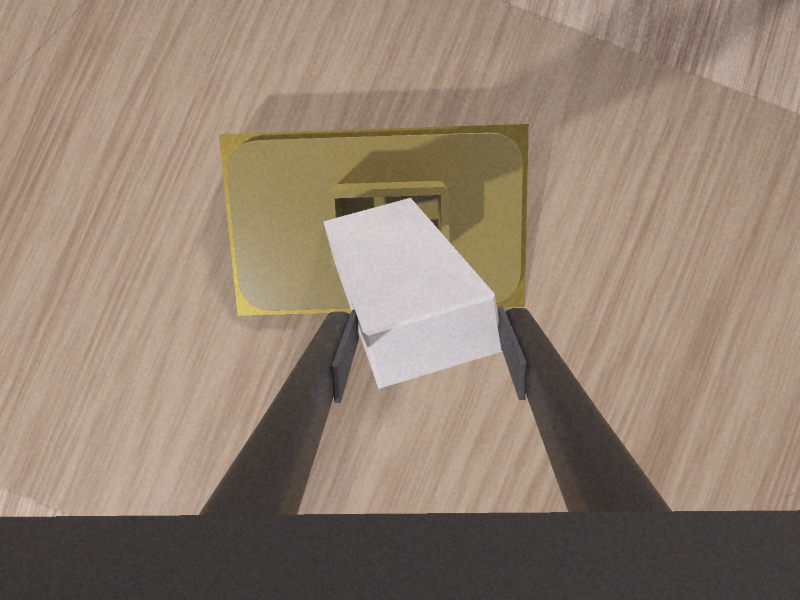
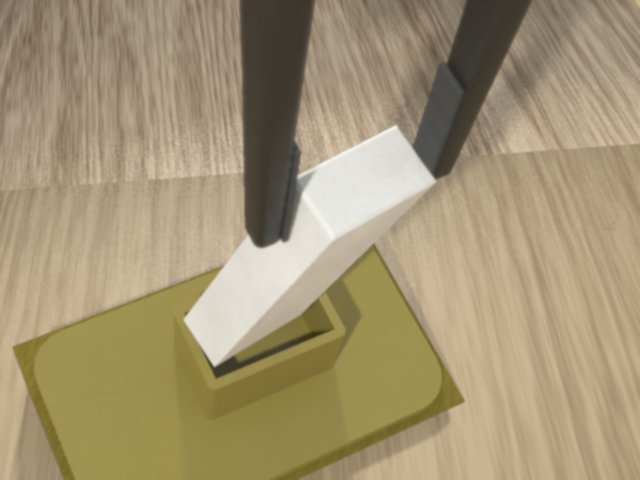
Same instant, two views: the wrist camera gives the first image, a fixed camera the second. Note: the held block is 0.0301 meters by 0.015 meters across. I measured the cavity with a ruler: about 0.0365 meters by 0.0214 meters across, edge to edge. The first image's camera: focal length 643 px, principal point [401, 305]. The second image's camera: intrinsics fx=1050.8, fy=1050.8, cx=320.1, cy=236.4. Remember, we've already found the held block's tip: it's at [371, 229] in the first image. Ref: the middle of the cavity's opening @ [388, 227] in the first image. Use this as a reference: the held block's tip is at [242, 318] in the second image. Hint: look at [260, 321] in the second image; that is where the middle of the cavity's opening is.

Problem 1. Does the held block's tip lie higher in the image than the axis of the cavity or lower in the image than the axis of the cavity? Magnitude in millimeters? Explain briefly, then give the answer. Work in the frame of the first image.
Leading end at [371, 229], cavity at [388, 227]
Gap along the axis ≈ 6.1 mm
Pushed straight in, it lands at [372, 227]
Its miss has a component of 0.7 px toward the top of the picture
Scale that way ≈ 2.87 px/mm
Offset = 0.7 / 2.87 = 0.2 mm
=> 0.2 mm higher
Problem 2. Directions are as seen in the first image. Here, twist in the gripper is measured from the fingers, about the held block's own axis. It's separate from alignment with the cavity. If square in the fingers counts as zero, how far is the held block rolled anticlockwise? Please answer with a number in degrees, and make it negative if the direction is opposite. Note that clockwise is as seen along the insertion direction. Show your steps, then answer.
Across its leading end, its midline runs from [331, 241] to [412, 218]
Square in the fingers, that would run from [329, 234] to [413, 225]
So it's rolled about 10° anticlockwise
=> +10
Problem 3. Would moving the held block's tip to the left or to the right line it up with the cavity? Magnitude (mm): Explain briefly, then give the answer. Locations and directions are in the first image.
Leading end at [371, 229], cavity at [388, 227]
Gap along the axis ≈ 6.1 mm
Pushed straight in, it lands at [372, 227]
Its miss has a component of 16.1 px to the left
Scale that way ≈ 2.88 px/mm
Offset = 16.1 / 2.88 = 5.6 mm
=> 5.6 mm right
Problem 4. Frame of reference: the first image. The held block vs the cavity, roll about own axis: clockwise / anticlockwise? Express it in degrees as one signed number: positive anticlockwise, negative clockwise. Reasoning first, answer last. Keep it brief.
Across its leading end, its midline runs from [331, 241] to [412, 218]
Matched to the cavity, that would run from [329, 233] to [413, 226]
So it's rolled about 11° anticlockwise
=> +11
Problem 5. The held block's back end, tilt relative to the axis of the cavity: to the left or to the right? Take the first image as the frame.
right
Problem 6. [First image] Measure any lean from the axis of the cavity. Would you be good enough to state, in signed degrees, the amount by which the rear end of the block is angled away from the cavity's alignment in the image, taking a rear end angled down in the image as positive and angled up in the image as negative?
+9°
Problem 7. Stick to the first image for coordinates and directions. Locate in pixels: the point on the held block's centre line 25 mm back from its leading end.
[386, 254]
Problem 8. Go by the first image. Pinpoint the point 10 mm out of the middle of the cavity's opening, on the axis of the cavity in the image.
[388, 232]
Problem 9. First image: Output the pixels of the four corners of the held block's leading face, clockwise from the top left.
[325, 222], [408, 199], [416, 237], [336, 259]
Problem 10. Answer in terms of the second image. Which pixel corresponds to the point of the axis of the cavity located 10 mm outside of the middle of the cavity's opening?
[262, 305]
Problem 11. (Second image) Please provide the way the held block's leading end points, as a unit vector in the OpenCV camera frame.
[-0.37, 0.41, 0.84]
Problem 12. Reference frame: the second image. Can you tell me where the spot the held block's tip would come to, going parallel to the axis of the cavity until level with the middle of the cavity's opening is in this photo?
[241, 327]
